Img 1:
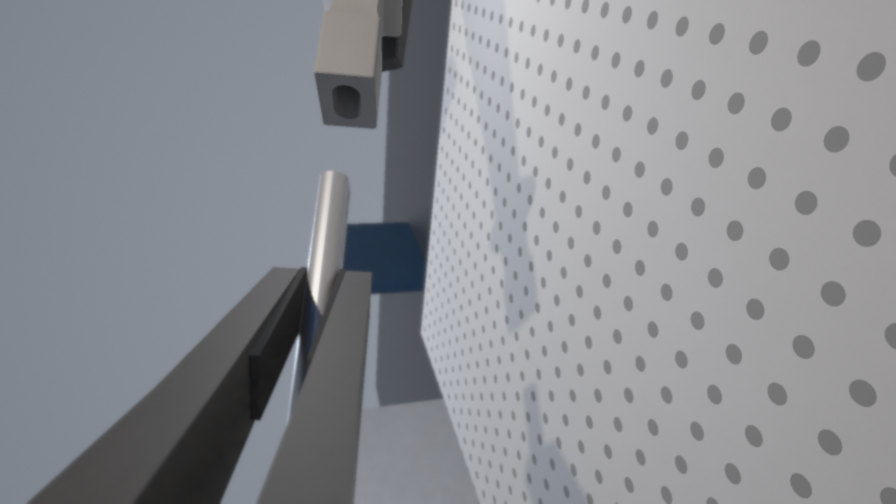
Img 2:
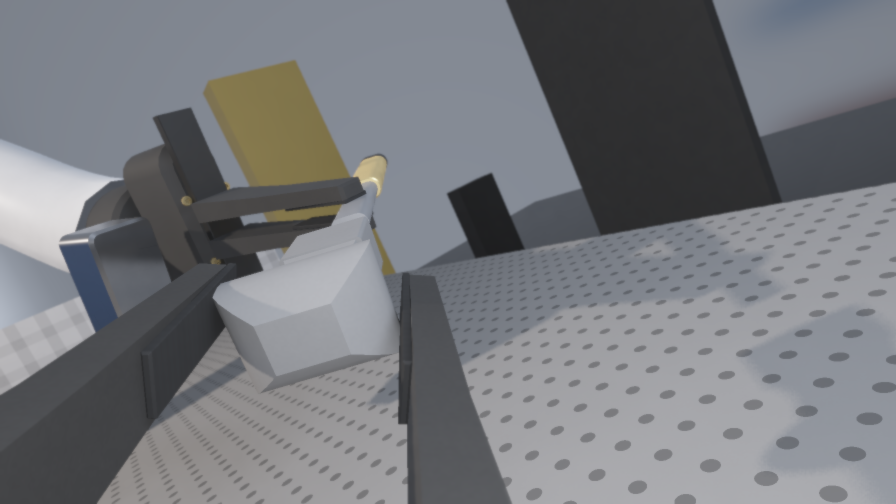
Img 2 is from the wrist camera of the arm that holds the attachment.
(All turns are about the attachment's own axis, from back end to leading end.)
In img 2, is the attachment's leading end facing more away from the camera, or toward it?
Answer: Away
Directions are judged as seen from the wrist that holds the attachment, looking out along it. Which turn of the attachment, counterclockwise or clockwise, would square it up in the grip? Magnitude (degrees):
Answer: 21 degrees clockwise
